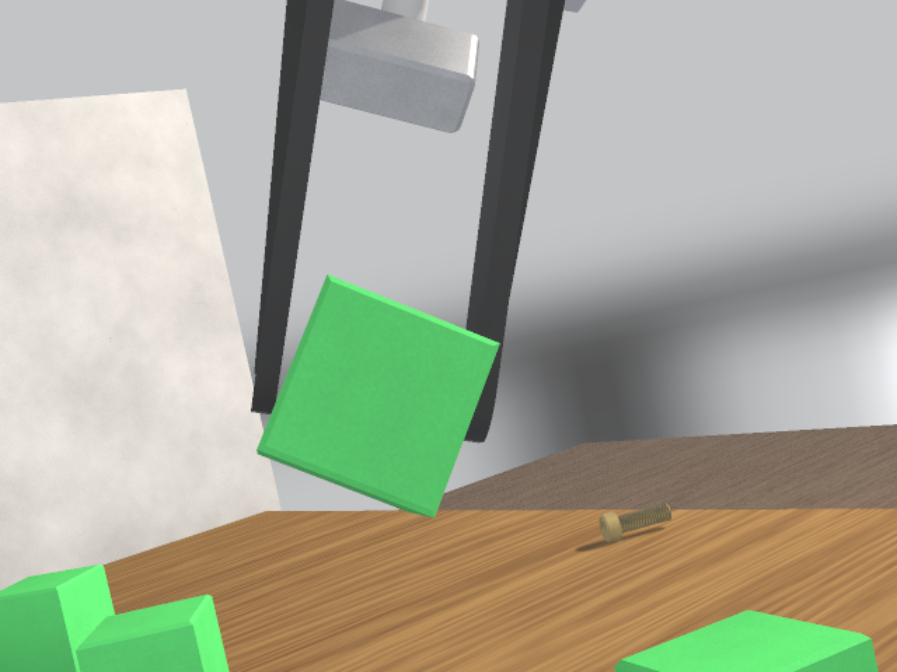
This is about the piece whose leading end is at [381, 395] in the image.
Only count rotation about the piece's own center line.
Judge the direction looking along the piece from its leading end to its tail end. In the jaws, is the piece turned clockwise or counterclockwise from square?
clockwise

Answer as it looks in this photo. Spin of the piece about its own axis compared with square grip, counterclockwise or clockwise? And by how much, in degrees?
clockwise, 14 deg

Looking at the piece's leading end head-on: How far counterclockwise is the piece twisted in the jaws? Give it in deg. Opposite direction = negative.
-14
